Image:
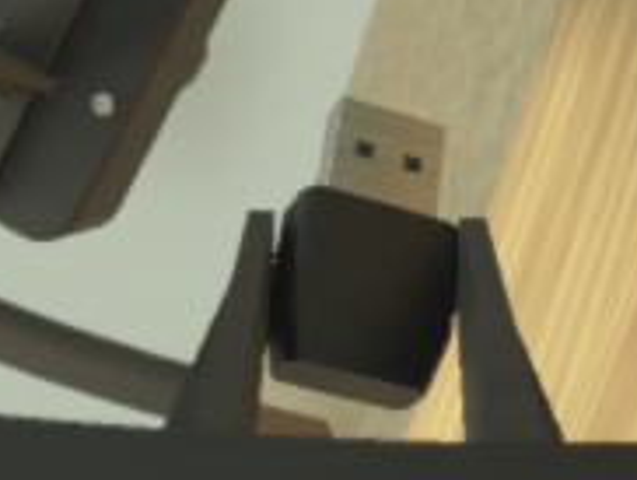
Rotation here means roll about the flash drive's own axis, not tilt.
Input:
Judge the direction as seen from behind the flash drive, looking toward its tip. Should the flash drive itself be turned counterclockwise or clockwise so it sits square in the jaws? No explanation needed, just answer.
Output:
counterclockwise
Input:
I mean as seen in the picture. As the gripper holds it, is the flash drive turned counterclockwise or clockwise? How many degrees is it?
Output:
18 deg clockwise
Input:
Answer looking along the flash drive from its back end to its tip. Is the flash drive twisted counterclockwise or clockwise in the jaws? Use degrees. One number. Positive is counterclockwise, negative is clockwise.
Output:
-18
